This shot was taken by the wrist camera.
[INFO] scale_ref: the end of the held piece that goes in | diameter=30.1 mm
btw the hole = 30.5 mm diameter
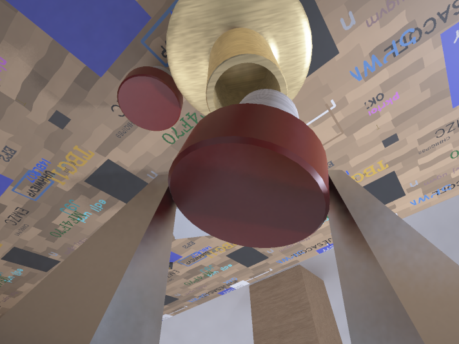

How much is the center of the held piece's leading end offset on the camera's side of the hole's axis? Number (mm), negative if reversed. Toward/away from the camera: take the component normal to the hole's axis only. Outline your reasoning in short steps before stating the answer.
Leading end at (267, 119), hole at (247, 98)
Gap along the axis ≈ 21.6 mm
Pushed straight in, it lands at (260, 94)
Its miss has a component of 0.5 px toward the camera
Scale that way ≈ 2.14 px/mm
Offset = 0.5 / 2.14 = 0.2 mm
=> +0.2

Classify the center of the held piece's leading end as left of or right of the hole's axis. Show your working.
Leading end at (267, 119), hole at (247, 98)
Gap along the axis ≈ 21.6 mm
Pushed straight in, it lands at (260, 94)
Its miss has a component of 13.8 px right
Scale that way ≈ 2.24 px/mm
Offset = 13.8 / 2.24 = 6.2 mm
=> Right

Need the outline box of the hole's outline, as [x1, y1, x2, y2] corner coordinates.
[213, 62, 280, 128]

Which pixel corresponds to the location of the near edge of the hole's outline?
(239, 63)

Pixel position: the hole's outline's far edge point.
(254, 127)

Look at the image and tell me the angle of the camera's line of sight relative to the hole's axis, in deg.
25

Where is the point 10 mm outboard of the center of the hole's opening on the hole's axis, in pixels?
(249, 109)
